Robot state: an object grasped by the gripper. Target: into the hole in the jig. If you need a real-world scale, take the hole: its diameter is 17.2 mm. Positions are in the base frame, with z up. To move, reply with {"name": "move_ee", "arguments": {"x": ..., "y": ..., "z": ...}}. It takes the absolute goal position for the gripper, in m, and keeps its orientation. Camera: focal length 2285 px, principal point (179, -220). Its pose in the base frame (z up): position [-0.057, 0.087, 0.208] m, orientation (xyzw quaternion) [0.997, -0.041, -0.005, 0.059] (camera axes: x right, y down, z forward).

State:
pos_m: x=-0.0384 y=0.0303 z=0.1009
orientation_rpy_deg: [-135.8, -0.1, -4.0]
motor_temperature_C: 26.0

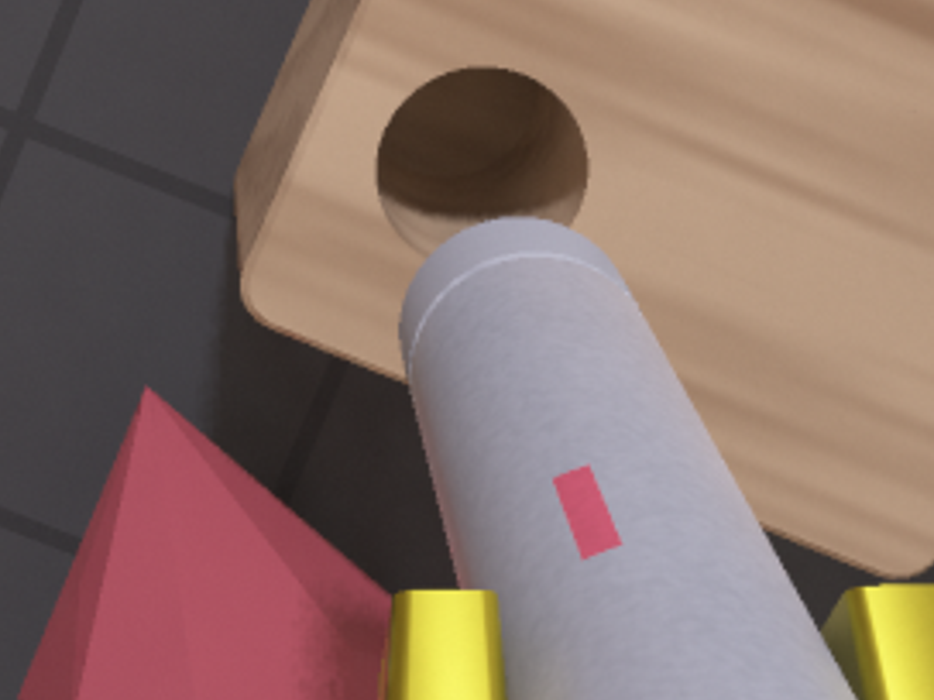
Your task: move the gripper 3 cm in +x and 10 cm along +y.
{"name": "move_ee", "arguments": {"x": -0.0084, "y": 0.1303, "z": 0.1009}}
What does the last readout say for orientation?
[-135.8, -0.1, -4.0]
